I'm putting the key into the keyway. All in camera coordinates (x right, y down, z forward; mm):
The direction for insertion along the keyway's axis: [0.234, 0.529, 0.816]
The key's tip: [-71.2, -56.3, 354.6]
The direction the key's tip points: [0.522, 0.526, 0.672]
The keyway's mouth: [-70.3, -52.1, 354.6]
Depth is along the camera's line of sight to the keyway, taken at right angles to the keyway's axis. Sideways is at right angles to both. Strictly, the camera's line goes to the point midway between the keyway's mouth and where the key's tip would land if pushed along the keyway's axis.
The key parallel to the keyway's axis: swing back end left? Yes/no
no
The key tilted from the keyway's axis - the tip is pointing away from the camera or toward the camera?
toward
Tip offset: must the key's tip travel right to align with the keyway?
no
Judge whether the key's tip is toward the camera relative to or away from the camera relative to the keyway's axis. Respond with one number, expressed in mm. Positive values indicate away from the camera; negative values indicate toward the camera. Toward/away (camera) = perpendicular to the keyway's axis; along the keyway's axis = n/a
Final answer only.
3.3
